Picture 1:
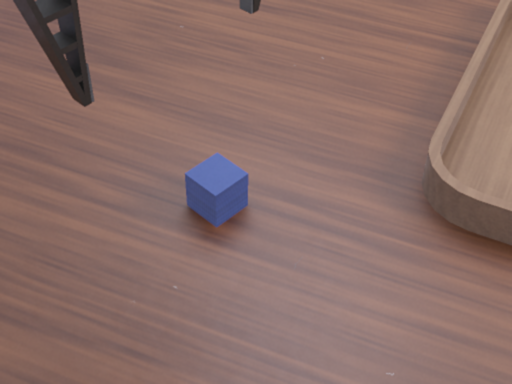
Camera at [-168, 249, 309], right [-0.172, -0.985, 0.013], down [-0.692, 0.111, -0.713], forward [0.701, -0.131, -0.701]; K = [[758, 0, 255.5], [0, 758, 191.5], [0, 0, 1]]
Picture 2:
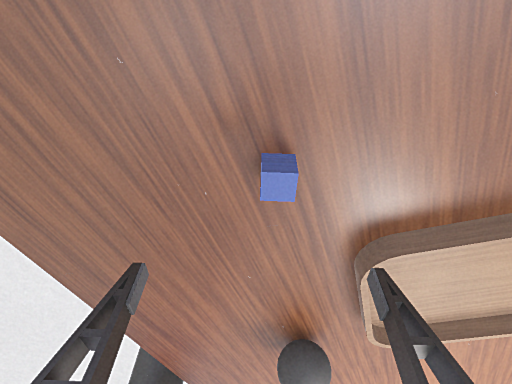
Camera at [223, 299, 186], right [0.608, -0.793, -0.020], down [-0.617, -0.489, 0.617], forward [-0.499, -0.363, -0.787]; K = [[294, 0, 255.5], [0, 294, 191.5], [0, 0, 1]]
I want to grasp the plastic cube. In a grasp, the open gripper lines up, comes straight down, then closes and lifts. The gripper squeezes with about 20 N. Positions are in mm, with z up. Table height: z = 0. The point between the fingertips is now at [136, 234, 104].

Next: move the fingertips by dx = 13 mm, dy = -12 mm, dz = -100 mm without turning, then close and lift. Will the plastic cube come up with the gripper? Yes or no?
No

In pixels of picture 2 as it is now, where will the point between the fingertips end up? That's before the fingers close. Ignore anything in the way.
[283, 152]

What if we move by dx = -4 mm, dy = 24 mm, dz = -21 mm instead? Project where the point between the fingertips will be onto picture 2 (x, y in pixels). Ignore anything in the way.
[212, 218]

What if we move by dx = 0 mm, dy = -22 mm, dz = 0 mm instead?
[293, 288]

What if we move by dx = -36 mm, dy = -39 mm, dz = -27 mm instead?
[271, 287]

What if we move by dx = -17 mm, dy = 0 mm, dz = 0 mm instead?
[235, 288]

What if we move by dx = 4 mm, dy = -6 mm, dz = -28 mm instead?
[271, 227]

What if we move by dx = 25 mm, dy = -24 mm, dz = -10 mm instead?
[331, 246]

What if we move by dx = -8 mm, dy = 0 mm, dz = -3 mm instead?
[247, 273]

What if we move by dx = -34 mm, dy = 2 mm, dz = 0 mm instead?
[212, 301]
